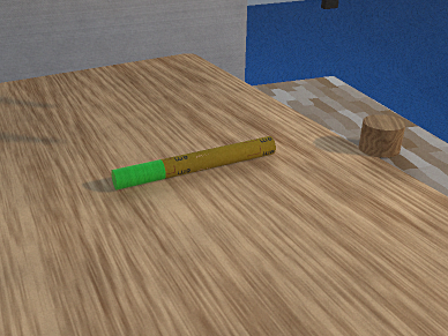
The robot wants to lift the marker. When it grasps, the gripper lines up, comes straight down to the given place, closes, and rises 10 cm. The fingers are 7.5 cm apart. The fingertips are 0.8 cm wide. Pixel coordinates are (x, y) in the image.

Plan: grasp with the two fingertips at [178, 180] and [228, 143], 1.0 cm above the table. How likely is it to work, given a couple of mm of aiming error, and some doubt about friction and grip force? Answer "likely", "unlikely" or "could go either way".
could go either way
